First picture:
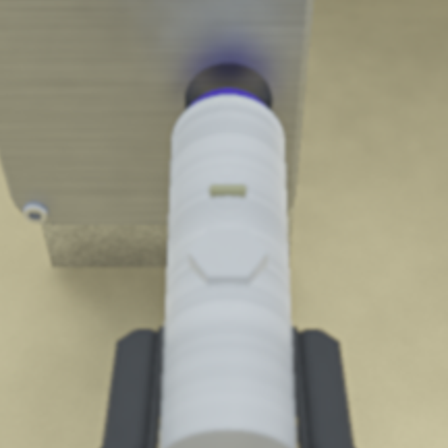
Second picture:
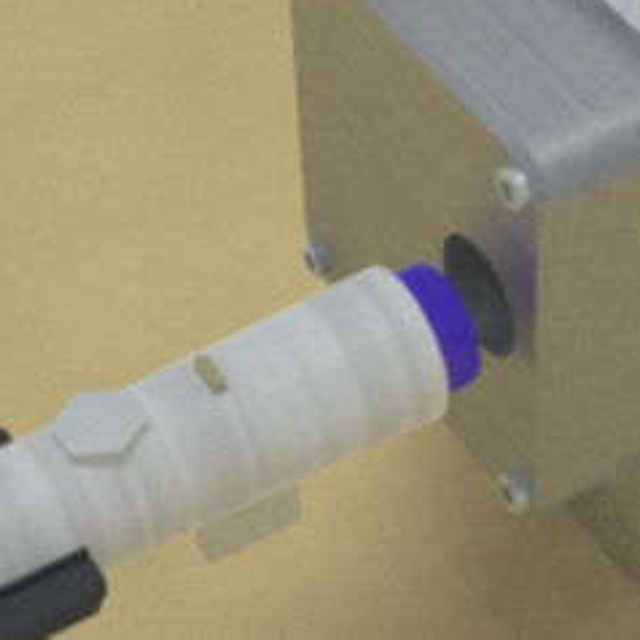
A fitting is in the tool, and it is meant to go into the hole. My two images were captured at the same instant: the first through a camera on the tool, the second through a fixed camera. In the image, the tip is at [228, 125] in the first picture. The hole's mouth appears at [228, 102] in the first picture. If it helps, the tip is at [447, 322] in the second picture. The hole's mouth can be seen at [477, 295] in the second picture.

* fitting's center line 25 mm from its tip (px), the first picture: [228, 210]
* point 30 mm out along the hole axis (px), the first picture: [228, 202]
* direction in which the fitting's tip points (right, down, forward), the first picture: [0.00, -0.72, 0.69]
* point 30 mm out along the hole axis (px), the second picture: [262, 396]
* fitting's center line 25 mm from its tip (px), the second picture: [267, 407]
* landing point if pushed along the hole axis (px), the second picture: [477, 308]
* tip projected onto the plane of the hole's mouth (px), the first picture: [228, 112]
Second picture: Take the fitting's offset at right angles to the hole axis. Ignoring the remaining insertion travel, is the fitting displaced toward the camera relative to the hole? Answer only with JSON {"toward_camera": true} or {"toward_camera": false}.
{"toward_camera": false}
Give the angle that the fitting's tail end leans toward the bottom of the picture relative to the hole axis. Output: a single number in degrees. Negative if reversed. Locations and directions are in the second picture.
0
